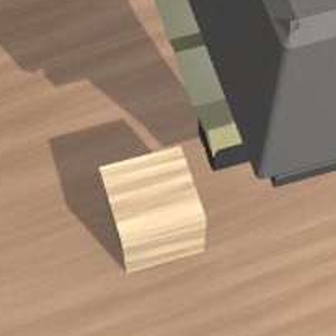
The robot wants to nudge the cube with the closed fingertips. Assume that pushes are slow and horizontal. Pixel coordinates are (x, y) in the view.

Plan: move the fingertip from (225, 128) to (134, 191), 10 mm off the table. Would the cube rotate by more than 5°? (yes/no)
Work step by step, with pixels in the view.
In the view, it goes mostly left.
The center of mass is at (152, 210). Projected to the push's height, it's at (153, 216).
The push's line passes above the center of mass.
Pushing left, above the center of mass, turns it counterclockwise.
Answer: yes
